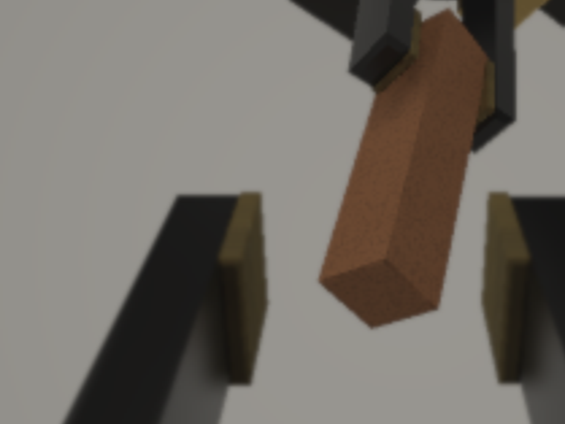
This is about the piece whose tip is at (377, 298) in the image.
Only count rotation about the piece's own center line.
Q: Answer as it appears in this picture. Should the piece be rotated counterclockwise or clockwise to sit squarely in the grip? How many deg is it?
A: Counterclockwise, 15 deg

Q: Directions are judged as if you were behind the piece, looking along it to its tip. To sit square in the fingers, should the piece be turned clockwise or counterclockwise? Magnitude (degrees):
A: Clockwise, 15 deg
